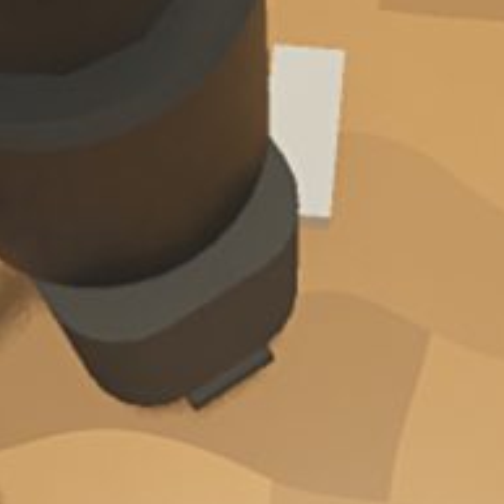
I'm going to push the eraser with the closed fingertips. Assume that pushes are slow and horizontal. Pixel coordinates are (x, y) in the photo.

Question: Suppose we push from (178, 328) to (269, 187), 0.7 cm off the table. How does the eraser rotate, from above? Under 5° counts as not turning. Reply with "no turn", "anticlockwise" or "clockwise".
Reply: no turn
